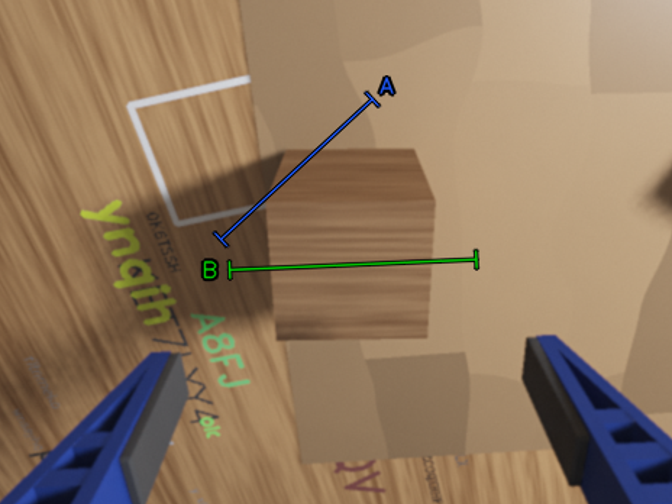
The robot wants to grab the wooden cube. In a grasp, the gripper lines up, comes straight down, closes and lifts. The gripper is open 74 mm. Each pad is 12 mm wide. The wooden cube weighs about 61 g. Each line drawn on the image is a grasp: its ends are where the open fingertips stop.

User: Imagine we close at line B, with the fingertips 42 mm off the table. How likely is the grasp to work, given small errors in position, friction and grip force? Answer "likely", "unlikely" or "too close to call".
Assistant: likely
